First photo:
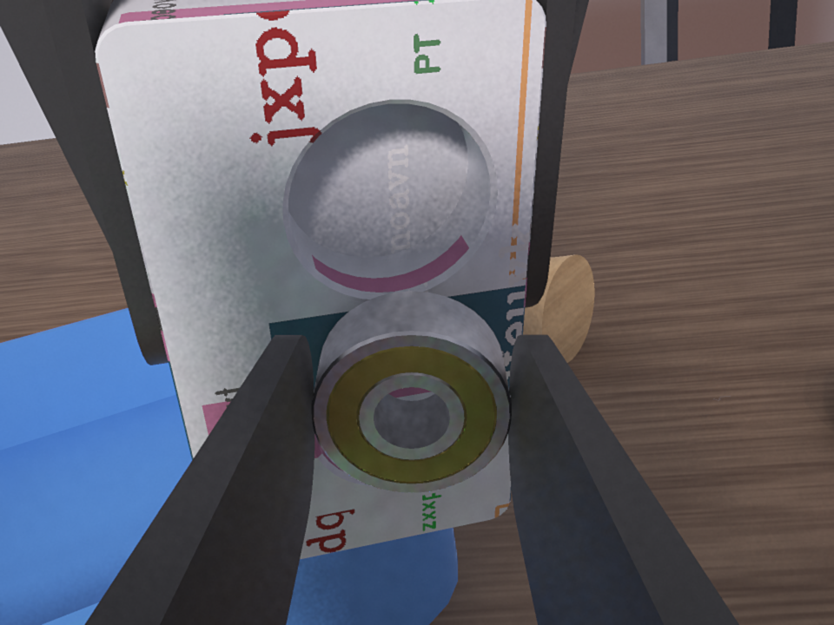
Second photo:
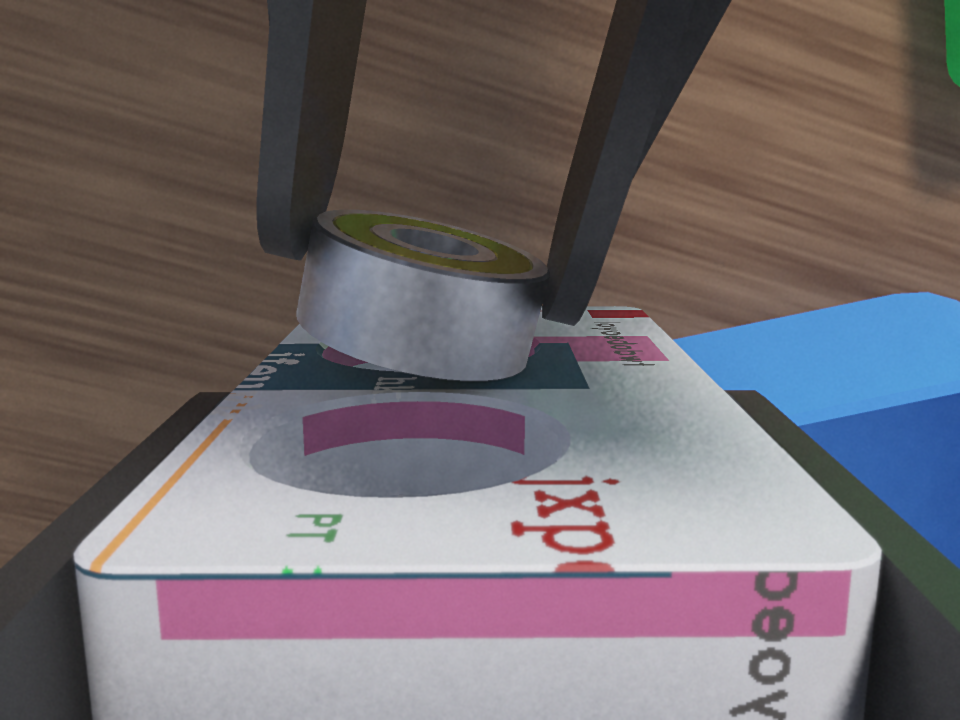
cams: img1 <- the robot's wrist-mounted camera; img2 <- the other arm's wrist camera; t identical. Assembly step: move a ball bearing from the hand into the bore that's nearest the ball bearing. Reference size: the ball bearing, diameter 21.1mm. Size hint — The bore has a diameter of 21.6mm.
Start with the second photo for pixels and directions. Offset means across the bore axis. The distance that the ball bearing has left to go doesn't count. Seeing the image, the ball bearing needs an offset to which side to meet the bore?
The right

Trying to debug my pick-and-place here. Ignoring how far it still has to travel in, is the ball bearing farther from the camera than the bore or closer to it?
Closer

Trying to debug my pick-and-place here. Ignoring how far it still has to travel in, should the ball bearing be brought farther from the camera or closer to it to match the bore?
Farther

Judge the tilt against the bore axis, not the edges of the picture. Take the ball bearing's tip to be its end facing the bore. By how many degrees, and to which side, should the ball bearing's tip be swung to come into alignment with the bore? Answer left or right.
13 degrees, right

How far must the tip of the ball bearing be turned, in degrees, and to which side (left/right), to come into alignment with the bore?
13 degrees, right

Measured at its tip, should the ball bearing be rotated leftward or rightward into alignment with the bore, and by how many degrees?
Rightward, 13°

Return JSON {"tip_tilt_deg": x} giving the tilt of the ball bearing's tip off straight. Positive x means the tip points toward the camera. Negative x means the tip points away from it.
{"tip_tilt_deg": -6}

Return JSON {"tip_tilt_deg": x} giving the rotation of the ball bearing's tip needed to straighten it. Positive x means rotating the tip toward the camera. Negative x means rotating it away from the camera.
{"tip_tilt_deg": 6}
